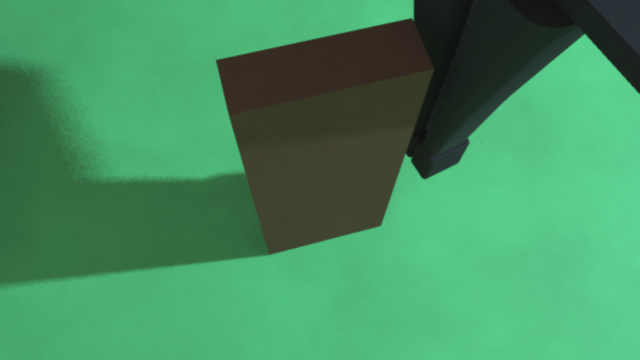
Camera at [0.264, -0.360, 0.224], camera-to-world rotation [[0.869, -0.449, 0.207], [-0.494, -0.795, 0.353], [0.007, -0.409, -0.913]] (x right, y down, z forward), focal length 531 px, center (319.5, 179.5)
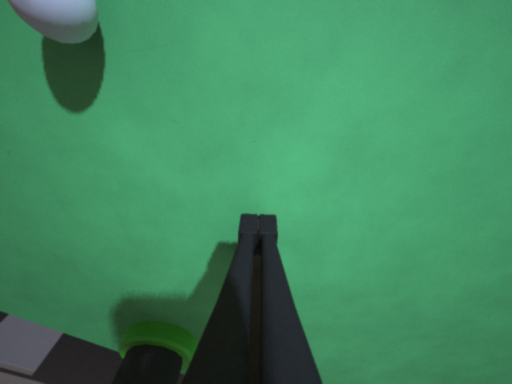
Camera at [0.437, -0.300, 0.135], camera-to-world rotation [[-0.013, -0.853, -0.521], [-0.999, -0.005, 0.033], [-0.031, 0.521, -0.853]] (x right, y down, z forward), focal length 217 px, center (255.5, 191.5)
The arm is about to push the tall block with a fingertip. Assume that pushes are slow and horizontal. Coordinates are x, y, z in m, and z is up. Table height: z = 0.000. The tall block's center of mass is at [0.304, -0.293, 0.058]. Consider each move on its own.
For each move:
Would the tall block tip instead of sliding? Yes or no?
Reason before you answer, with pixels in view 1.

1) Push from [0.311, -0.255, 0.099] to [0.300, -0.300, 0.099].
Center of mass: [322, 167]
Path: [282, 0] to [323, 131]
The push is 0.099 m up, and the edge of the base is 0.008 m past the center of mass.
Tipping takes table friction over about 0.1, and most tables have more.
Answer: Yes

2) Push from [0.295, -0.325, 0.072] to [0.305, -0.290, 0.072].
Center of mass: [322, 167]
Path: [347, 246] to [320, 141]
The push is 0.072 m up, and the edge of the base is 0.008 m past the center of mass.
Tipping takes table friction over about 0.1, and most tables have more.
Answer: Yes
